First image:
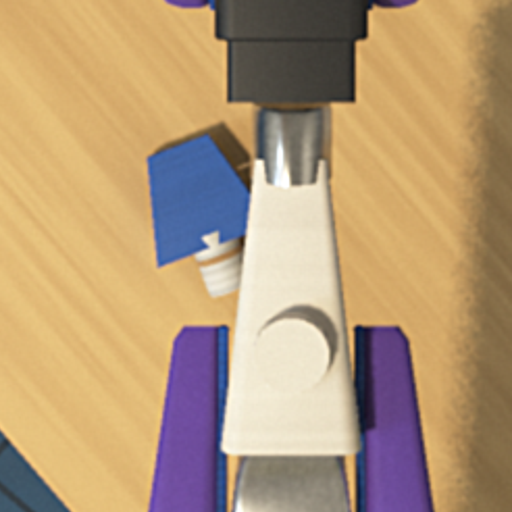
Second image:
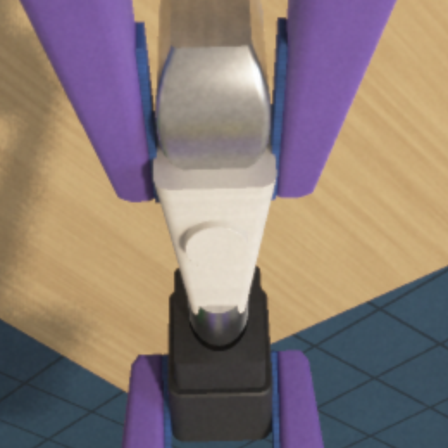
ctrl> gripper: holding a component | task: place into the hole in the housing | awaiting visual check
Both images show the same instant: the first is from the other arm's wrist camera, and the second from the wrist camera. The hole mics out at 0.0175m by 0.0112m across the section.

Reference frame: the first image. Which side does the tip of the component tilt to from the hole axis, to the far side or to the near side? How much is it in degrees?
0°
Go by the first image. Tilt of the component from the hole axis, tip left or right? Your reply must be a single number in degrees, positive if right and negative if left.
0
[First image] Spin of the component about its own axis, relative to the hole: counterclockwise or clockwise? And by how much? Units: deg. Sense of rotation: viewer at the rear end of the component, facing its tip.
0°
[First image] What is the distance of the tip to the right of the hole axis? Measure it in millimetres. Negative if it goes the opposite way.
0.0
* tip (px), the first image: (291, 102)
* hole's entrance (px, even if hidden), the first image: (291, 95)
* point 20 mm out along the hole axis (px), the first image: (291, 242)
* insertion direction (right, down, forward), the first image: [0.00, -1.00, -0.06]
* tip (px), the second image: (218, 309)
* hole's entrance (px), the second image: (218, 312)
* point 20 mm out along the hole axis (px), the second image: (216, 239)
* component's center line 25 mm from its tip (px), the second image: (215, 215)
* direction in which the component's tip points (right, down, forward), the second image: [0.02, 0.65, 0.76]
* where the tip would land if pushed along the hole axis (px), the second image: (218, 312)
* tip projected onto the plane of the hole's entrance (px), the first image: (291, 95)
